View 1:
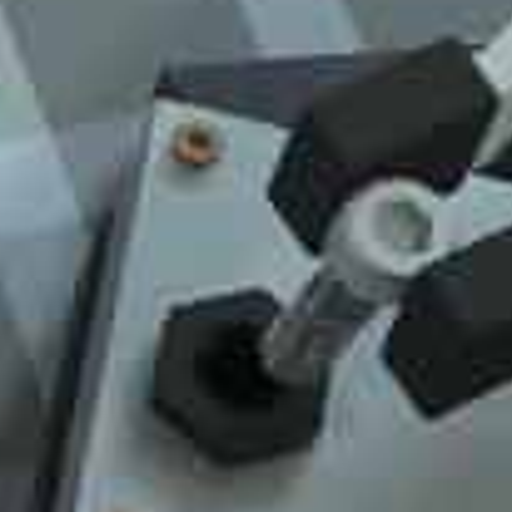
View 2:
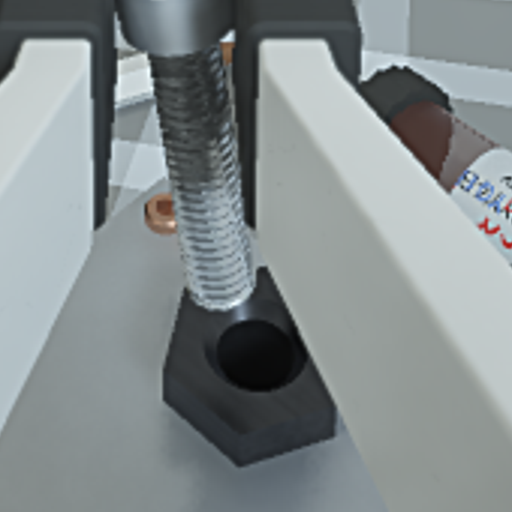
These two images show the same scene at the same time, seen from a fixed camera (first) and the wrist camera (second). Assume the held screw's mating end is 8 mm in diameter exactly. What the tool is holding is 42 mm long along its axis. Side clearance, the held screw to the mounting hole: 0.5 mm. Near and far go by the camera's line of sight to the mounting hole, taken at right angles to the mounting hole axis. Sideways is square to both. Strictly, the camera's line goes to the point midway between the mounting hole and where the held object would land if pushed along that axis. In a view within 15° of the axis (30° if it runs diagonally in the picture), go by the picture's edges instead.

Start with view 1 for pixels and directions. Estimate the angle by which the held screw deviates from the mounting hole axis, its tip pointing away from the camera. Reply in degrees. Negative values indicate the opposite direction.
4
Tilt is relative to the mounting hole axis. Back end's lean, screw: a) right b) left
a
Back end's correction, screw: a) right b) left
b
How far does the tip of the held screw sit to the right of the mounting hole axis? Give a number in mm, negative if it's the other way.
4.3
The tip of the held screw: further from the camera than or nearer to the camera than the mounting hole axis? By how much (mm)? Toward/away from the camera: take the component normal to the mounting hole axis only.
Nearer, 1.1 mm
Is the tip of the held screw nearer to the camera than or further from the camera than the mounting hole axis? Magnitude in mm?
Nearer, 1.1 mm
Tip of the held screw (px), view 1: (294,353)
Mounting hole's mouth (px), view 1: (245,369)
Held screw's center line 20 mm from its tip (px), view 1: (344,294)
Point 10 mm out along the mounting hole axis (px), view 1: (261,331)
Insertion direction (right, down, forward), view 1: [-0.01, 0.54, 0.84]
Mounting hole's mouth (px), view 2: (255,342)
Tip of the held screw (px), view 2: (221,281)
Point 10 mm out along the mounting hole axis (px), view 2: (257,272)
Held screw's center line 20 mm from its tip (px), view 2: (197,132)
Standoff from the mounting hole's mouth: 10.4 mm
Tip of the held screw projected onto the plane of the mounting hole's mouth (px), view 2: (220,354)
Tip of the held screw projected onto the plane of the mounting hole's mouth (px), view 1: (276,392)
